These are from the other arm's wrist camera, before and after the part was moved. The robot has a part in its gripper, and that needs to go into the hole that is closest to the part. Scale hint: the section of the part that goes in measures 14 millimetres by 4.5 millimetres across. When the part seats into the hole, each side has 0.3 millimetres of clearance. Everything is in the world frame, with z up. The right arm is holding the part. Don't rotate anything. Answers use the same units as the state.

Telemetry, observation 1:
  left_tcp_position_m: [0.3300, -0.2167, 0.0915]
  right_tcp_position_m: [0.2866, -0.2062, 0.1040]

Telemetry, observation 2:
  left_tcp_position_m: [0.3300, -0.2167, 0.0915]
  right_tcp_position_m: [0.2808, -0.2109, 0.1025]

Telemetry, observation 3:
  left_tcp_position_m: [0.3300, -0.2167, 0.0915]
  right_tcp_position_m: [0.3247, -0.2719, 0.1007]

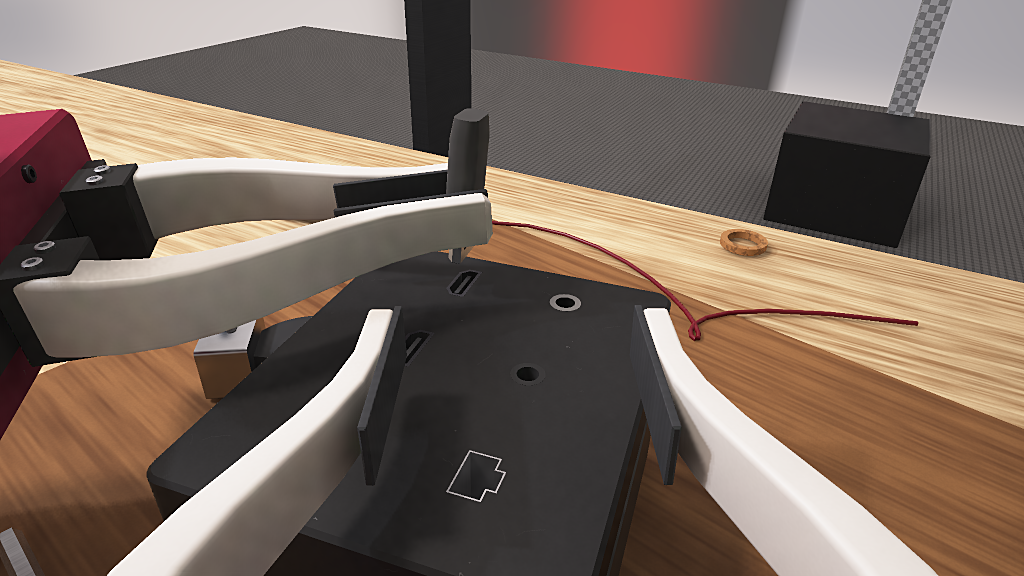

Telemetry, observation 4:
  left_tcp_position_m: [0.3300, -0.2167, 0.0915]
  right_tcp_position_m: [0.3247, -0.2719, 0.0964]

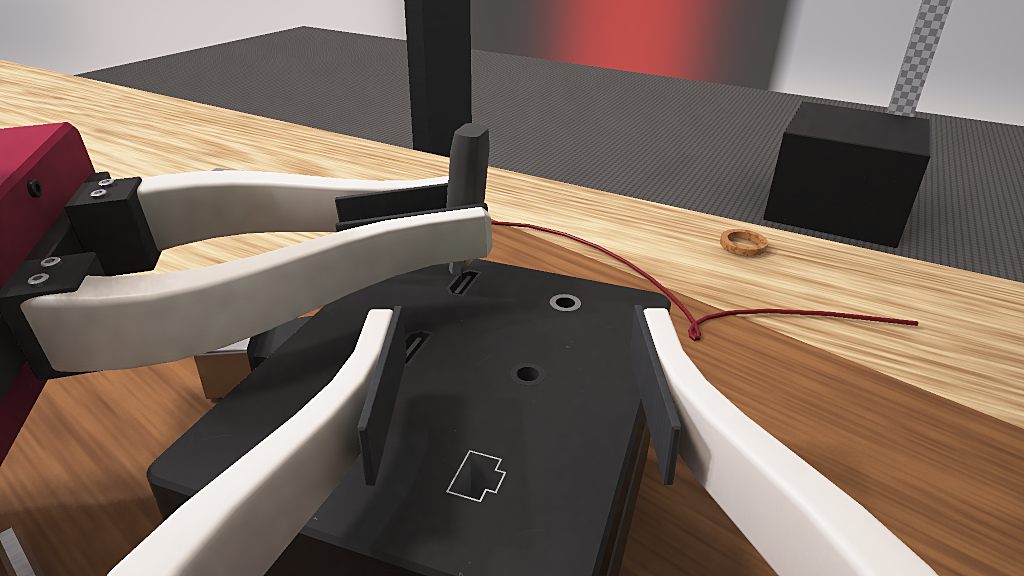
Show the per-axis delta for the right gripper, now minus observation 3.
[0.0000, 0.0000, -0.0043]

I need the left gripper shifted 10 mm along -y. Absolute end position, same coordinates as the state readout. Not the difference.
[0.3300, -0.2267, 0.0915]
